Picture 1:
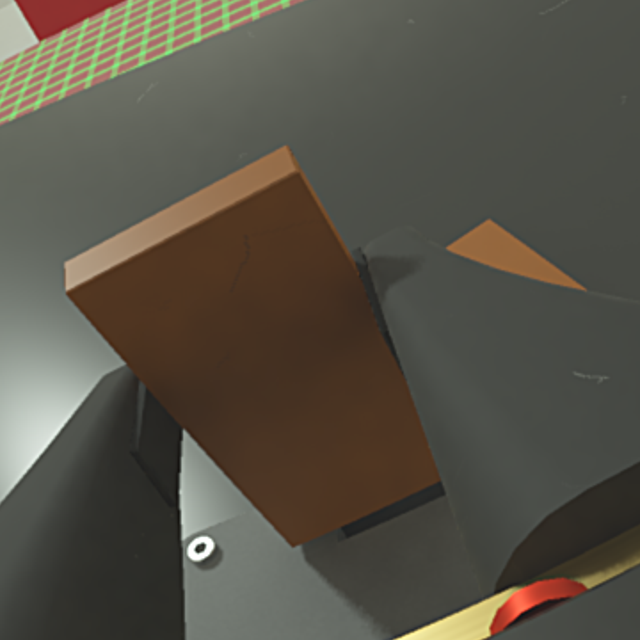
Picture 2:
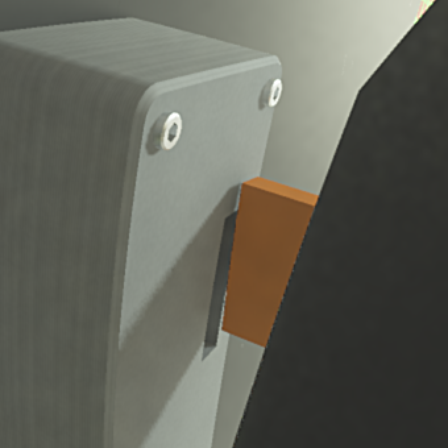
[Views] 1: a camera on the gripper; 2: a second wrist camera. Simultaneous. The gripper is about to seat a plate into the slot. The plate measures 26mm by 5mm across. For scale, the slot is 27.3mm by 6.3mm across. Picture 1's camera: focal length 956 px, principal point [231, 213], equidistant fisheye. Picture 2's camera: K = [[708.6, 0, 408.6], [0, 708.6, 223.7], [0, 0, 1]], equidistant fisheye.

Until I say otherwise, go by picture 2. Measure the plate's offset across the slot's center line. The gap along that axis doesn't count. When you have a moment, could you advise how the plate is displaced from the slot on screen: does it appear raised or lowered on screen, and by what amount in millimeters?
Raised, 6.0 mm

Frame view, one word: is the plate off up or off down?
up

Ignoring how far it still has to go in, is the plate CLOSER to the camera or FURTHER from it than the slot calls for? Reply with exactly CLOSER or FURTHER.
CLOSER

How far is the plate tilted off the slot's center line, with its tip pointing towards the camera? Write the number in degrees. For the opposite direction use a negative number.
-7

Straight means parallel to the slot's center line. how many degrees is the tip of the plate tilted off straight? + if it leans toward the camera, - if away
-7°
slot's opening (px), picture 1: [424, 485]
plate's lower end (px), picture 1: [374, 496]
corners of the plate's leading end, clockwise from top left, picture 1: [285, 520], [455, 441], [467, 468], [293, 548]
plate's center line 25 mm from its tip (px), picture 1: [300, 393]
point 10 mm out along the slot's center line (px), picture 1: [401, 440]
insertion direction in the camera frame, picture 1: [0.42, 0.76, 0.49]
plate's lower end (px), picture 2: [237, 255]
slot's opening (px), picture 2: [219, 287]
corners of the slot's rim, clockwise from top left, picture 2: [224, 218], [241, 206], [216, 346], [201, 362]
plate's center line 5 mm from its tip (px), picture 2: [264, 264]
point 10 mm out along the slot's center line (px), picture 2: [274, 307]
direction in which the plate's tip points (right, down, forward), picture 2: [-0.93, -0.29, 0.20]
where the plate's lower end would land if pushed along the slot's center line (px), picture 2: [226, 251]
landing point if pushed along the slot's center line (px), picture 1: [379, 504]

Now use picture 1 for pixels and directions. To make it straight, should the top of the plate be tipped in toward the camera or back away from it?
It should be tipped 6 degrees back away from the camera.

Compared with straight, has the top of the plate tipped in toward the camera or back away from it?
It has tipped 6 degrees in toward the camera.
